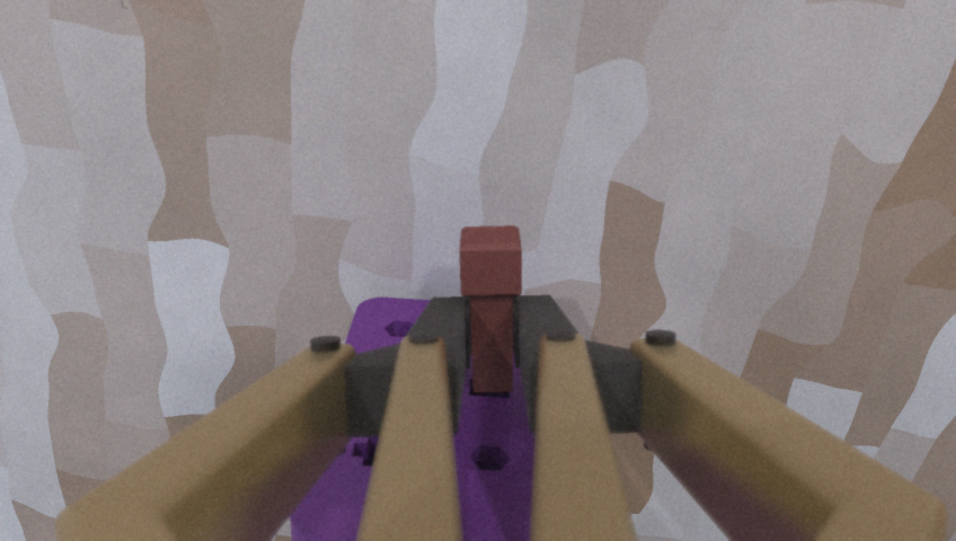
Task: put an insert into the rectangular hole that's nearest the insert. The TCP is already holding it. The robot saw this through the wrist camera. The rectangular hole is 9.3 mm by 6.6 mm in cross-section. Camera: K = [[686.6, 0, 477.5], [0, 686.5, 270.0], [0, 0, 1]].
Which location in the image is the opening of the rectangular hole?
(489, 388)
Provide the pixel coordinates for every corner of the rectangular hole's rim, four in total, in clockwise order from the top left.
(469, 378), (508, 380), (509, 398), (469, 395)
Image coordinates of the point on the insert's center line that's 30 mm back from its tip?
(490, 266)
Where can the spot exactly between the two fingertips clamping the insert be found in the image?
(491, 319)
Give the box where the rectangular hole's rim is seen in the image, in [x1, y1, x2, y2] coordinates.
[469, 378, 509, 398]
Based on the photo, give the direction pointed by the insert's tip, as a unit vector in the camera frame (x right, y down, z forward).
[0.03, 0.91, 0.40]
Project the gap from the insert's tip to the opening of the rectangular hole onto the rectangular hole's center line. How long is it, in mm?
0.7 mm
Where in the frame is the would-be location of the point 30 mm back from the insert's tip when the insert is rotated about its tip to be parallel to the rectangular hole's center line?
(504, 270)
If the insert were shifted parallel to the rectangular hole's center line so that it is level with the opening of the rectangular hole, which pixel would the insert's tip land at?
(492, 387)
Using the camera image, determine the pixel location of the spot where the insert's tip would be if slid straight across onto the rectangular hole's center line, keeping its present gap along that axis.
(489, 385)
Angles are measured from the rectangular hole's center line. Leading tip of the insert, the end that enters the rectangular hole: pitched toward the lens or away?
Toward the lens
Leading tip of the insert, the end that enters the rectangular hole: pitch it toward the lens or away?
Away
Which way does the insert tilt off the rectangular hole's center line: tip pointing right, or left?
right
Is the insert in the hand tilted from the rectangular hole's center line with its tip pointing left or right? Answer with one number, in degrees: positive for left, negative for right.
-6
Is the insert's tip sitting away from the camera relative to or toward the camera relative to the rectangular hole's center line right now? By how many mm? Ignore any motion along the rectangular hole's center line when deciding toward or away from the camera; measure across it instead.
away, 0.4 mm
